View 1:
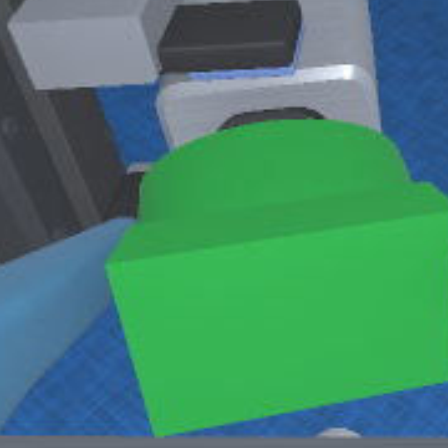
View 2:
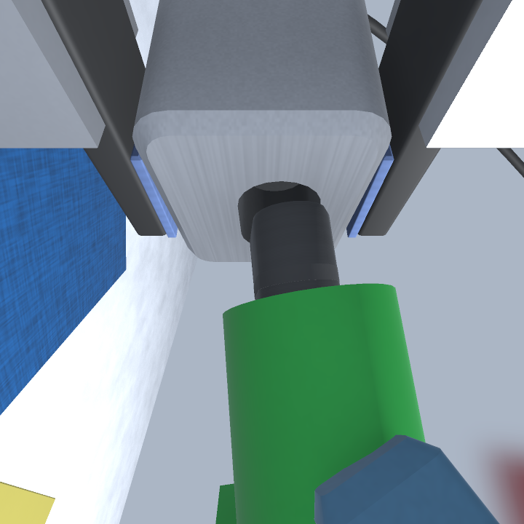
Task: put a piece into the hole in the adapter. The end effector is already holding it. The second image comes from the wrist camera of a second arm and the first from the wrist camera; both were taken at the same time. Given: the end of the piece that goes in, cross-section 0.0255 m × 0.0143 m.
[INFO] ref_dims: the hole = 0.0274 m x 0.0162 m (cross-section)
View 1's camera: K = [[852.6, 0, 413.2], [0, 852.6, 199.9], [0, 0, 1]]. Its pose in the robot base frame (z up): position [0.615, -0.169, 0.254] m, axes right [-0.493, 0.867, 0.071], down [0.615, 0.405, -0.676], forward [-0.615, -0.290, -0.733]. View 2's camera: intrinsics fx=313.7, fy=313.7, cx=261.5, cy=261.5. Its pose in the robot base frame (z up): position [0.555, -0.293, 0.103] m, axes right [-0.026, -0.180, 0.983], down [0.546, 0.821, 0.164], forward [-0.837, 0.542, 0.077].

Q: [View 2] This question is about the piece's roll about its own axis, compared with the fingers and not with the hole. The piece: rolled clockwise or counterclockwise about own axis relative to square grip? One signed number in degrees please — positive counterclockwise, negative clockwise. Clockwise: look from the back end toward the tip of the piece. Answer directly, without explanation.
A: 2
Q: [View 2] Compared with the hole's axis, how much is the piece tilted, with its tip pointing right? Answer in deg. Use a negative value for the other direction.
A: -5
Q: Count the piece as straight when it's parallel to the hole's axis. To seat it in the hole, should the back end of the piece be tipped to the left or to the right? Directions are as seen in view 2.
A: left
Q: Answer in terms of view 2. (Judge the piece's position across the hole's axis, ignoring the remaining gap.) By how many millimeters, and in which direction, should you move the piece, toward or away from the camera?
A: 1.6 mm away from the camera
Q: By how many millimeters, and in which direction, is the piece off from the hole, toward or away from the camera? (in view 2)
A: 1.6 mm toward the camera
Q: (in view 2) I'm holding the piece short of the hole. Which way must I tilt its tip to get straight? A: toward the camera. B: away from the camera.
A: B
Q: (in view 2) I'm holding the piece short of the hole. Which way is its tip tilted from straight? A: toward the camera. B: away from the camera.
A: A
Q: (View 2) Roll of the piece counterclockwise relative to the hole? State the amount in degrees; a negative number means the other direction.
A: -4
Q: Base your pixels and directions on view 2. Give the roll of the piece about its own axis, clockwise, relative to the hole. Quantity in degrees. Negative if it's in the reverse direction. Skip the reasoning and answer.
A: 4
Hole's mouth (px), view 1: [275, 136]
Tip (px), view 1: [266, 138]
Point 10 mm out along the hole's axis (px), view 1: [273, 162]
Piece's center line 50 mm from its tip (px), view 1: [290, 265]
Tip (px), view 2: [284, 225]
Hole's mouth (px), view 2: [277, 220]
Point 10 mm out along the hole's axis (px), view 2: [278, 264]
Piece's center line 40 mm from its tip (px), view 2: [310, 440]
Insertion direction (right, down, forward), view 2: [0.00, -0.93, 0.38]
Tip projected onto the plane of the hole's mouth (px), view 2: [284, 216]
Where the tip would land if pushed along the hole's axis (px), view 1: [266, 133]
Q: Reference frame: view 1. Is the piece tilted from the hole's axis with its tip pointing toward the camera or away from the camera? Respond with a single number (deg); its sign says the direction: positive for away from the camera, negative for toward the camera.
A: 8
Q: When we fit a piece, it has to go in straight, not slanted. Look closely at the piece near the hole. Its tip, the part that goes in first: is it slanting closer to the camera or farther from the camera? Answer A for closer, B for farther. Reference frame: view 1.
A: B
